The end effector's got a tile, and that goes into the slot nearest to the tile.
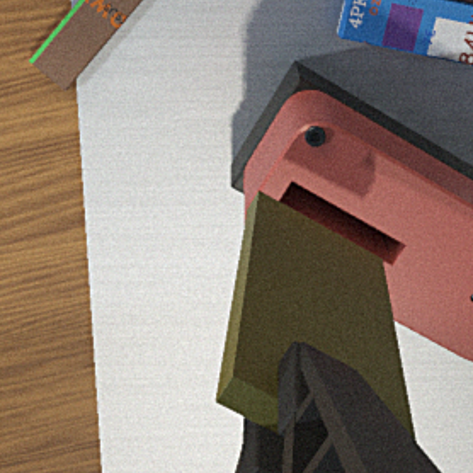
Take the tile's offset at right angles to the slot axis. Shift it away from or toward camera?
Away
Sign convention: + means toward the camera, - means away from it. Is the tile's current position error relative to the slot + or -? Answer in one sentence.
The error is +.
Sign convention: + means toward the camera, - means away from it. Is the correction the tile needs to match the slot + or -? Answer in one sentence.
The correction is -.
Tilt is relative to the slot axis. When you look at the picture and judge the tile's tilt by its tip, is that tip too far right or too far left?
The tip is too far right.
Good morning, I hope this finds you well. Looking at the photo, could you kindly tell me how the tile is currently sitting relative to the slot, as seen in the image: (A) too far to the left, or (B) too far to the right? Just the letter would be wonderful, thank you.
A
